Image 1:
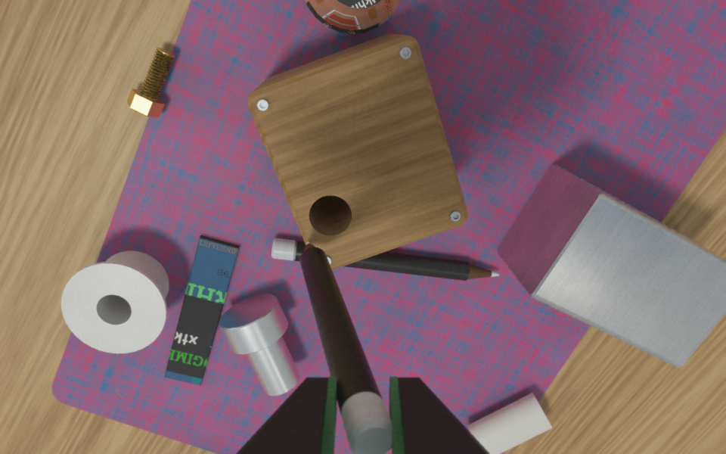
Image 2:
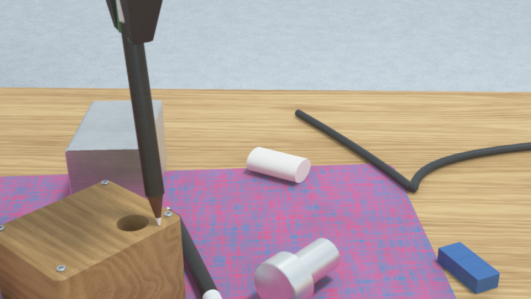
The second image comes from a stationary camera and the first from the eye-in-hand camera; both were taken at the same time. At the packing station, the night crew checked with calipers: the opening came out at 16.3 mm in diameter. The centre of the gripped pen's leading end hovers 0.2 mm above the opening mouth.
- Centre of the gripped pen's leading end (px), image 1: (307, 243)
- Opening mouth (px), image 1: (330, 215)
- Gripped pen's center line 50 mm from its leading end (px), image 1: (327, 301)
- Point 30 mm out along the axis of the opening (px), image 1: (331, 244)
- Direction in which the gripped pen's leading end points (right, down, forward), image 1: [-0.21, -0.33, 0.92]
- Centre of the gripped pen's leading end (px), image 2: (159, 224)
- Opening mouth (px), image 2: (132, 222)
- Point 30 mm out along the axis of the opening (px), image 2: (127, 169)
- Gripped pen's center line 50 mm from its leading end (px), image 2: (145, 129)
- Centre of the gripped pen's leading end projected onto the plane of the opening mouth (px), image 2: (159, 225)
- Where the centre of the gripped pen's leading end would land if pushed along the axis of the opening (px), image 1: (307, 242)
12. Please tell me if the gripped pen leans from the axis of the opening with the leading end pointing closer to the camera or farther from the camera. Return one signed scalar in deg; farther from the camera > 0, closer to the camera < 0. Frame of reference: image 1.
1
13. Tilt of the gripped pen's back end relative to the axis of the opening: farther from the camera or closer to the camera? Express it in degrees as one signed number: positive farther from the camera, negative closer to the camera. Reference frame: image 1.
-1
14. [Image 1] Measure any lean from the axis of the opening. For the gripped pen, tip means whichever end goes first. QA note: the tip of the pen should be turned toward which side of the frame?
Right
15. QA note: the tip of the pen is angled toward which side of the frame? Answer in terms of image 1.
Left
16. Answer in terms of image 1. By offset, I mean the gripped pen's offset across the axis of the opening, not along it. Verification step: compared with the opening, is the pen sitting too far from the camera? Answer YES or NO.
YES
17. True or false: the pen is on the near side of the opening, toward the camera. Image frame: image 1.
False
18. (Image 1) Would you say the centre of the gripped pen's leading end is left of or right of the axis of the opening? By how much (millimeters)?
Left, 8 mm
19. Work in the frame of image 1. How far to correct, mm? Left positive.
-8 mm
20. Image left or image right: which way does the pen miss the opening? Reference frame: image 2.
Image right
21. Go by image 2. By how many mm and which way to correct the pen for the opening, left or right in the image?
13 mm left
